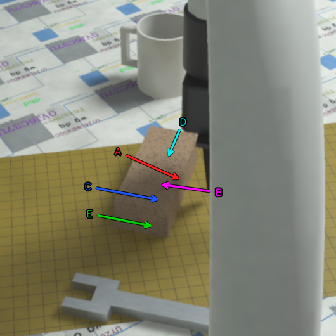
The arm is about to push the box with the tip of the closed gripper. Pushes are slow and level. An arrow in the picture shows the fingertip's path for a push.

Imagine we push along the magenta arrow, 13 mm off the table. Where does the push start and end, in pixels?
From (209, 191) to (162, 184)

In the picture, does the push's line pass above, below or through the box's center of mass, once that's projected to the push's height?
Through it

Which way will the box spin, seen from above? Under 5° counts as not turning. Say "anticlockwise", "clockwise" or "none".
none
